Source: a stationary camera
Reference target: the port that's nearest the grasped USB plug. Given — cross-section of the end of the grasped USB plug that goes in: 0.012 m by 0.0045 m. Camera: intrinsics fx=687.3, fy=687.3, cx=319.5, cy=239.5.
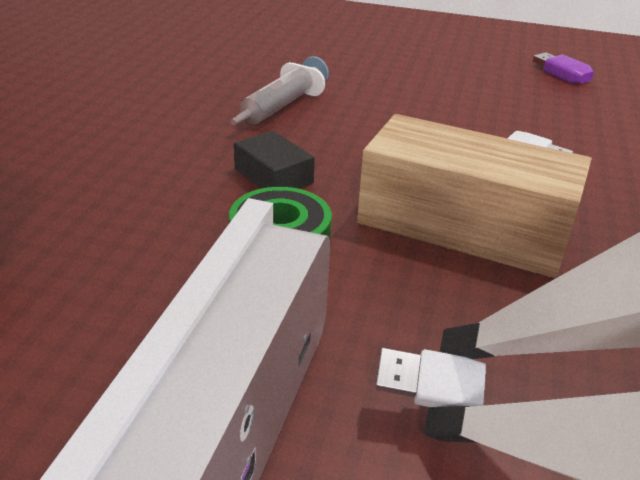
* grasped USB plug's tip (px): [378, 368]
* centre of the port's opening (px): [304, 349]
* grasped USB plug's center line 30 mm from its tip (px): [478, 387]
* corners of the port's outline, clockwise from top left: [310, 331], [310, 342], [298, 368], [298, 357]
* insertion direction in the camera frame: [-0.96, -0.20, 0.21]
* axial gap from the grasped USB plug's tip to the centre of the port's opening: 24.0 mm
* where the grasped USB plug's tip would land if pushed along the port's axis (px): [302, 350]
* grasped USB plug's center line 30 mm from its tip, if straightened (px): [478, 393]
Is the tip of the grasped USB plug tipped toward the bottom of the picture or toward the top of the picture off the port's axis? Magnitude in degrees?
down, 3 deg
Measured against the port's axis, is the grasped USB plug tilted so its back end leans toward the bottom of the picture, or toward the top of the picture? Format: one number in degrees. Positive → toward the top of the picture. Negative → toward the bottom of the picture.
3
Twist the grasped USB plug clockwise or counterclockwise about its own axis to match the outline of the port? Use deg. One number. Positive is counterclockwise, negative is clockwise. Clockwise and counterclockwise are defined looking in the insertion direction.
-21
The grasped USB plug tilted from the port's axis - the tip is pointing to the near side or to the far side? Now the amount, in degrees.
near side, 8 deg
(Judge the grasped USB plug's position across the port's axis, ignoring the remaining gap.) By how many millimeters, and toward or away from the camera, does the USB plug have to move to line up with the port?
2.5 mm away from the camera.
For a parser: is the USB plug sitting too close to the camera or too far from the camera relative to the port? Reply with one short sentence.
It is too close to the camera.
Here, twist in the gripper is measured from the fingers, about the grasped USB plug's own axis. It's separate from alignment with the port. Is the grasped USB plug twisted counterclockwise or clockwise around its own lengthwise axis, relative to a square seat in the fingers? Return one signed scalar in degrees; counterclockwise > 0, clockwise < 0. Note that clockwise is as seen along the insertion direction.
-9
